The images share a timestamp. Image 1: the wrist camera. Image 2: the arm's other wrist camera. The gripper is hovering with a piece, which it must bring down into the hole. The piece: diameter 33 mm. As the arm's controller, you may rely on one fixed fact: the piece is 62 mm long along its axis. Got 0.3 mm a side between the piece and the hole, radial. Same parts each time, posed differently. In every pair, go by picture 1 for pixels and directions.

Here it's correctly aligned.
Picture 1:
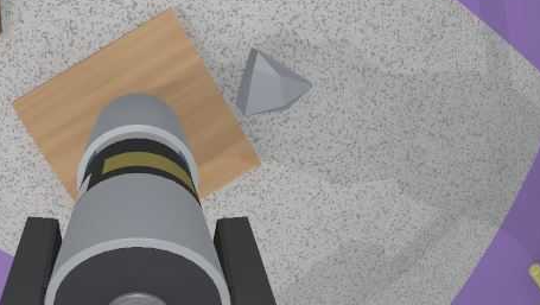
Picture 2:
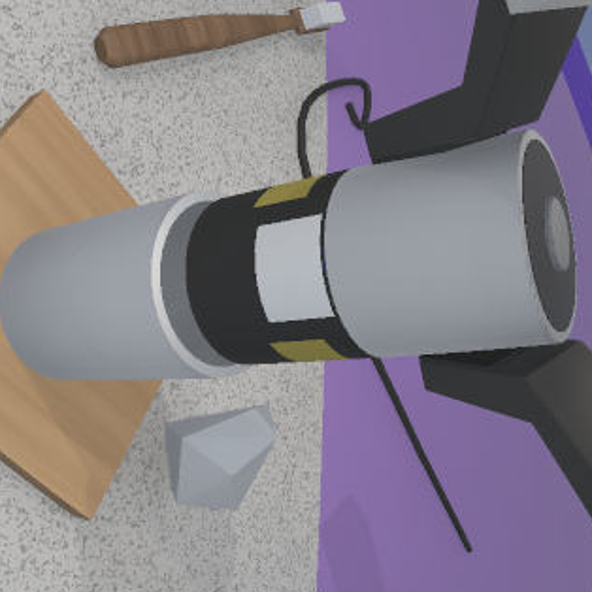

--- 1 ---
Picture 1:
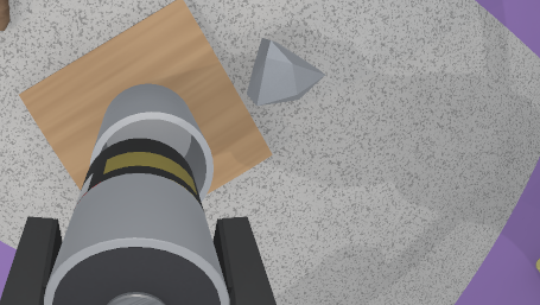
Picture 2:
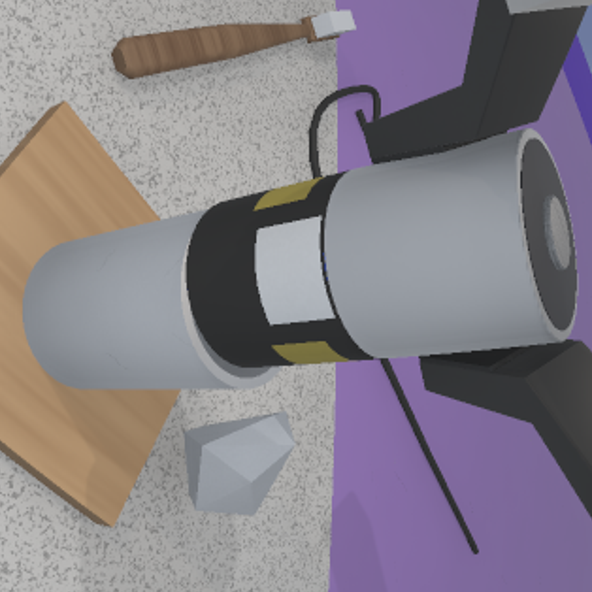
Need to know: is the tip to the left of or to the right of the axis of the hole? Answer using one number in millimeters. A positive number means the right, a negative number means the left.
-3.8

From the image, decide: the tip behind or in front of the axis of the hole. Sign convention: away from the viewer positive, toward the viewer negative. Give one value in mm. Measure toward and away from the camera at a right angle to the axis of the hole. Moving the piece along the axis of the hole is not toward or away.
4.2

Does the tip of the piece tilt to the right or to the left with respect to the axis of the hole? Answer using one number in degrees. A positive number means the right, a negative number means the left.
1

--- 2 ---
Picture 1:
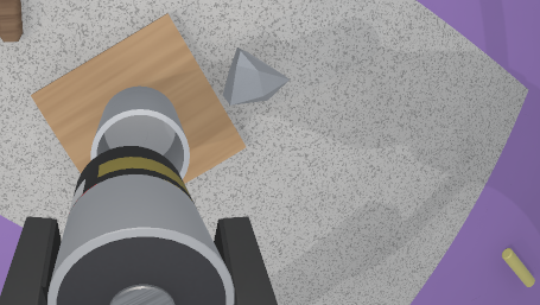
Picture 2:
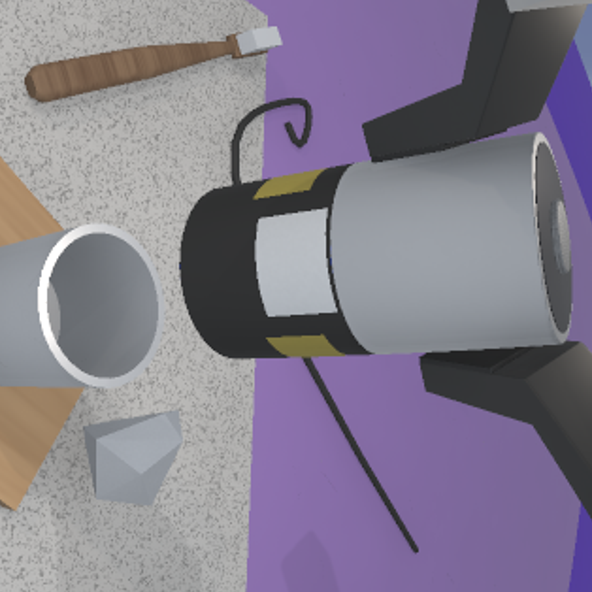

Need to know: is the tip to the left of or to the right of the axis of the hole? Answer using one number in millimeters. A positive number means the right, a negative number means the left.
-3.3

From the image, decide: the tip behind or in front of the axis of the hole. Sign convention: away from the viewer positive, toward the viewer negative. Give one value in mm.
0.1

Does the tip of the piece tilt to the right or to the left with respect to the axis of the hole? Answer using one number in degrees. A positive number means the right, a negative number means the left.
-3

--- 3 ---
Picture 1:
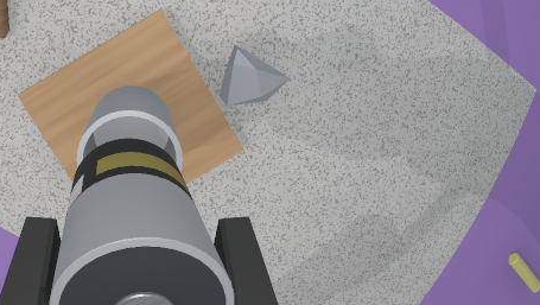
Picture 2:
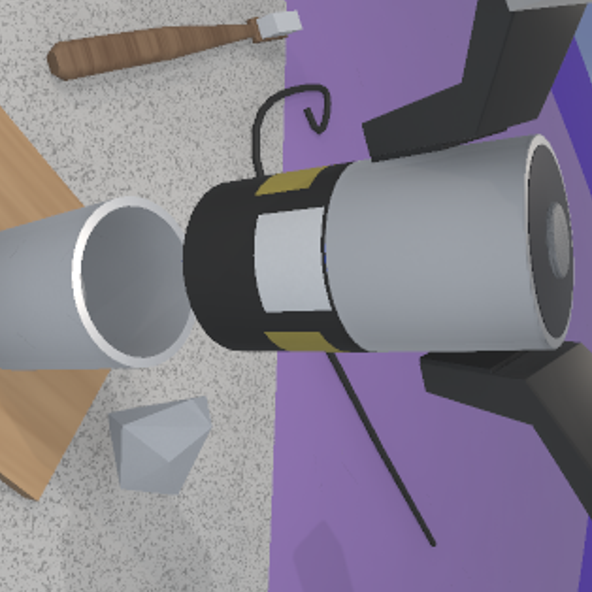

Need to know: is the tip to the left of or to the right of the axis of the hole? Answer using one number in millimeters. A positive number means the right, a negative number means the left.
0.0

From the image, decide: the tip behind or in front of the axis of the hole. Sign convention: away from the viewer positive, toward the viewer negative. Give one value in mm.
-0.3

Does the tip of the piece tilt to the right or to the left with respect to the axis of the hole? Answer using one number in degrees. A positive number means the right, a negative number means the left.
-4

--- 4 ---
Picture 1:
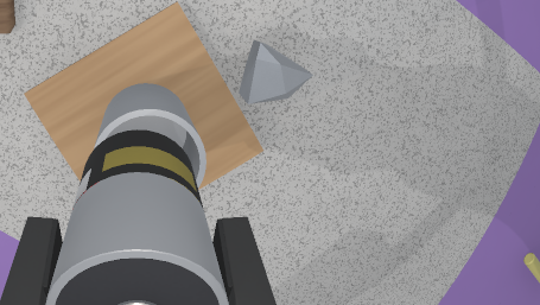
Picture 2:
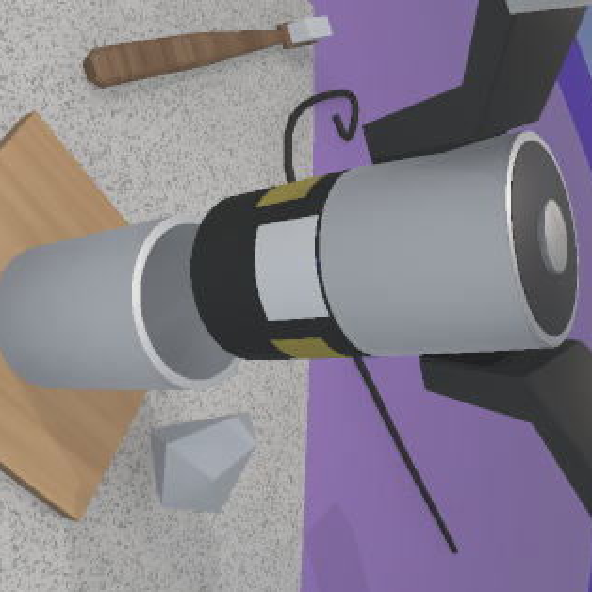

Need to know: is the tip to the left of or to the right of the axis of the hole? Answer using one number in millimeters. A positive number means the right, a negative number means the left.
-3.6

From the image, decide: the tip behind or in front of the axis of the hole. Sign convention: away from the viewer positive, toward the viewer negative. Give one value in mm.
-0.4

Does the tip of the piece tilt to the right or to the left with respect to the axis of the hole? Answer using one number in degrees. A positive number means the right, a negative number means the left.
1
